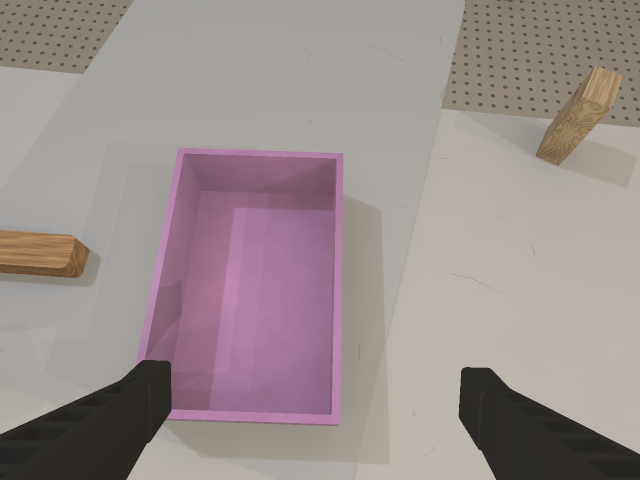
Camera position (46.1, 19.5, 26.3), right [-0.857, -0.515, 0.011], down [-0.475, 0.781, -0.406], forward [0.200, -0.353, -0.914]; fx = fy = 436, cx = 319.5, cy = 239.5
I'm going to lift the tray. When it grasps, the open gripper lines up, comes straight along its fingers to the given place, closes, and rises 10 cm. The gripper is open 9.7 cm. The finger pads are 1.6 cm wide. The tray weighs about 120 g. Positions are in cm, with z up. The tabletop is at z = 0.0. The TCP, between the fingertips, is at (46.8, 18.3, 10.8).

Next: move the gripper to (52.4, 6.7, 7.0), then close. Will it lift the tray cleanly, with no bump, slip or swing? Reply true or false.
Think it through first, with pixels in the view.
Open fingertips: (249, 143) and (429, 147)
Their height above the table: 7.0 cm
Way in: clear.
Between the pads: nothing. They close 2.2 cm short of it.
Answer: false

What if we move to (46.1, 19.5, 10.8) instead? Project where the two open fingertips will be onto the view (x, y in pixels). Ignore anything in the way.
(165, 431) and (464, 437)

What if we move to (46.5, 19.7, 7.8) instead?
(178, 431) and (429, 437)

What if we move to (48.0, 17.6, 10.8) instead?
(157, 350) and (436, 357)

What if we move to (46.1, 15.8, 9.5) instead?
(237, 342) and (492, 348)

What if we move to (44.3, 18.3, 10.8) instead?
(232, 428) and (530, 435)

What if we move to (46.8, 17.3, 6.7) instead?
(214, 375) and (439, 380)
